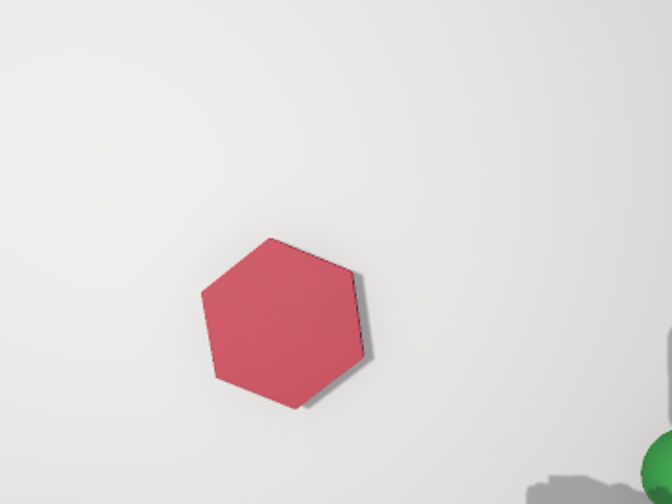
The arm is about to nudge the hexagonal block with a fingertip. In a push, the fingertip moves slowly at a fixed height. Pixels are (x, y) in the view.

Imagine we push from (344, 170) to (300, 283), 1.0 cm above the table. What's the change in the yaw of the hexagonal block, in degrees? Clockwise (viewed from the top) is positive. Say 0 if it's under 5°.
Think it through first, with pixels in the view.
In the view, it goes mostly down.
The center of mass is at (285, 324).
The push's line passes through the center of mass.
Pushing down, through the center of mass, slides it with almost no turn.
Answer: 0
